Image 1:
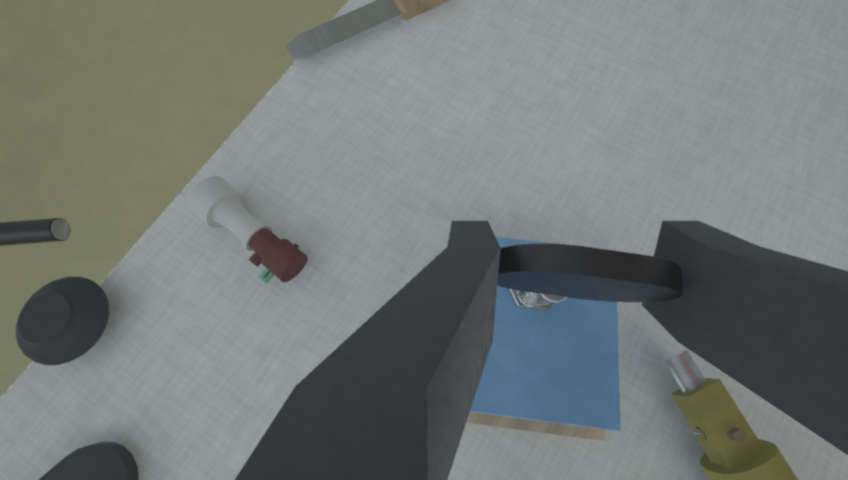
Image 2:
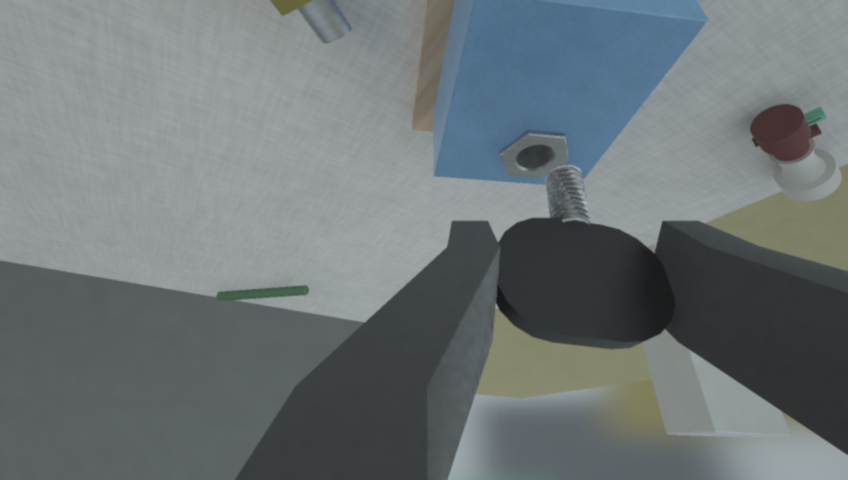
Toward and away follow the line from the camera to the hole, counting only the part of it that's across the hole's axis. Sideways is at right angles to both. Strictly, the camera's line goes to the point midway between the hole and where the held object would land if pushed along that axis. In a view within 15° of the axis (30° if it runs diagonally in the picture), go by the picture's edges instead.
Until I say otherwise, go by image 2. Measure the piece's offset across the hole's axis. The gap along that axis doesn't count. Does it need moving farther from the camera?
Yes.
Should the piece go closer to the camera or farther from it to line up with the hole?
Farther
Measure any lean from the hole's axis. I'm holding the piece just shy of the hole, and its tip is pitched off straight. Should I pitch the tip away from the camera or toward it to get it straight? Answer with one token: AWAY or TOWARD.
TOWARD
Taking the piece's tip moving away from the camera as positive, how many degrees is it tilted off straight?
4.2°
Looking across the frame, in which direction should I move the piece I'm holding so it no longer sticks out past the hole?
To the left.
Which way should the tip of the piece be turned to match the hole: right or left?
Left
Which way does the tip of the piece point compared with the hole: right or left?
Right
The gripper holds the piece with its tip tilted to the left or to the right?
The tip is tilted to the right.
